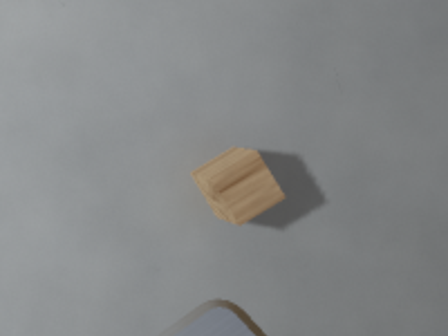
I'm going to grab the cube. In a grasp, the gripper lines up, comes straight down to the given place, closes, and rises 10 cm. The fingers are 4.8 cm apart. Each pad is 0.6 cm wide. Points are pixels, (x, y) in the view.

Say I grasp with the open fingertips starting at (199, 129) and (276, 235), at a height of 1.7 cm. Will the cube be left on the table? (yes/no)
no
